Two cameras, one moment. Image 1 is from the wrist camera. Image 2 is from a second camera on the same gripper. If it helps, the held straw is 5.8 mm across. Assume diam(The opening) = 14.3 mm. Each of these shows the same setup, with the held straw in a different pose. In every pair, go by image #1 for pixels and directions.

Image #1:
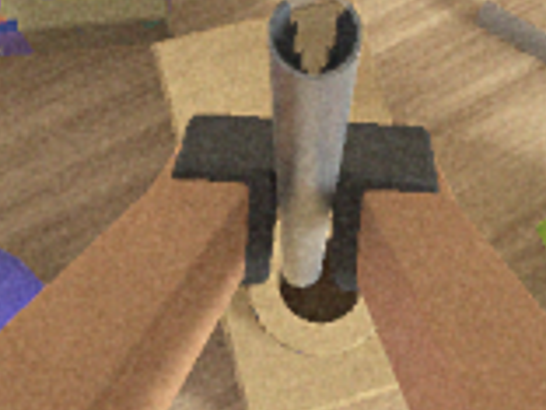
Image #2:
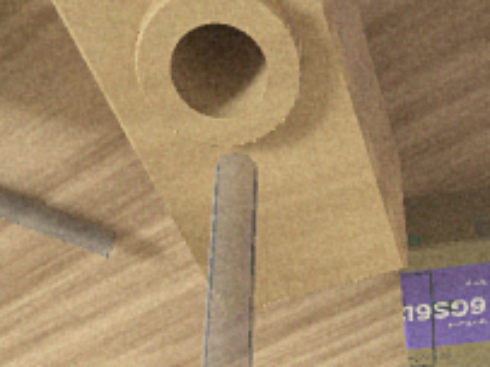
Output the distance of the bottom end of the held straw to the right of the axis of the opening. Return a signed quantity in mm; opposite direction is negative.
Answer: -3.4

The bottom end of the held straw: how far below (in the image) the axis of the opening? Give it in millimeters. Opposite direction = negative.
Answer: 0.7
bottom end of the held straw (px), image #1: (301, 266)

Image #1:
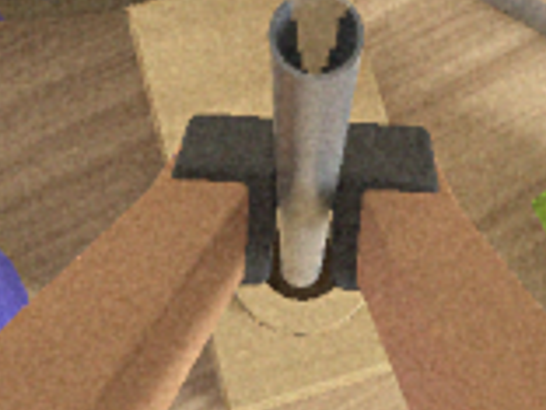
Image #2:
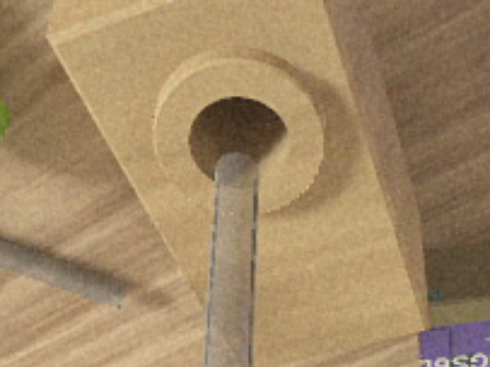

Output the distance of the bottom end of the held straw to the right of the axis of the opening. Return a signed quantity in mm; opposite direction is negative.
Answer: -0.3

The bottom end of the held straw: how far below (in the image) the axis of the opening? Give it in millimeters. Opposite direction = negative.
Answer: 3.1
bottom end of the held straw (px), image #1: (301, 266)
